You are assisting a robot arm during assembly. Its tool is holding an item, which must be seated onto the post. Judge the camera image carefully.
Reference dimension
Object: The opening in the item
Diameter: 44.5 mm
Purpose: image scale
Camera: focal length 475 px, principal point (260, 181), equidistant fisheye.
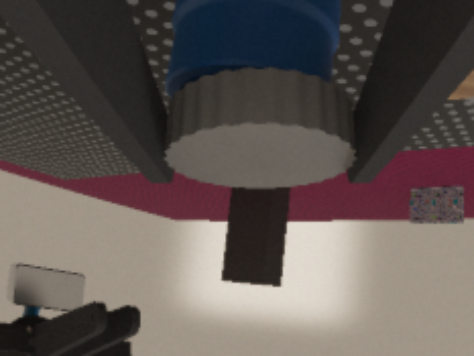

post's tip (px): (246, 101)
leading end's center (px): (260, 114)
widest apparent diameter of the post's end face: 159 px
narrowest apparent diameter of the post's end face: 62 px
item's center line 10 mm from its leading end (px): (260, 150)
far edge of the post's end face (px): (244, 128)
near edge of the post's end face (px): (249, 65)
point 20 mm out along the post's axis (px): (238, 175)
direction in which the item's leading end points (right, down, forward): [0.00, -0.96, 0.29]
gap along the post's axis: 3.0 mm
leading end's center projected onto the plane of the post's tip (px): (261, 104)

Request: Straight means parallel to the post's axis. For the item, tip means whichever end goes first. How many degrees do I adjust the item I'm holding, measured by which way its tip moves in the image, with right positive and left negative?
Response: 6°
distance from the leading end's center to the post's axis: 4.0 mm
